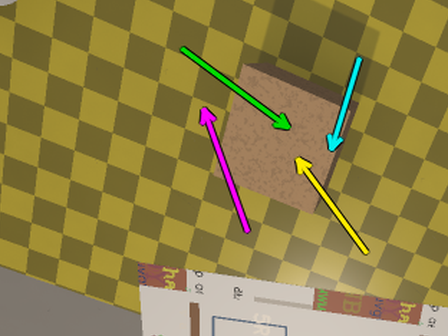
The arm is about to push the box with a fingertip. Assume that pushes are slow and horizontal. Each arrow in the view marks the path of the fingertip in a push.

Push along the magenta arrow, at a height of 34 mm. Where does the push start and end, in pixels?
From (247, 230) to (204, 110)

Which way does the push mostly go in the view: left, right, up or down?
up

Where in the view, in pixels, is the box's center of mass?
(289, 137)

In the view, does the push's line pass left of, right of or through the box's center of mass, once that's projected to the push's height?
Left of it

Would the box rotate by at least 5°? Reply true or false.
true
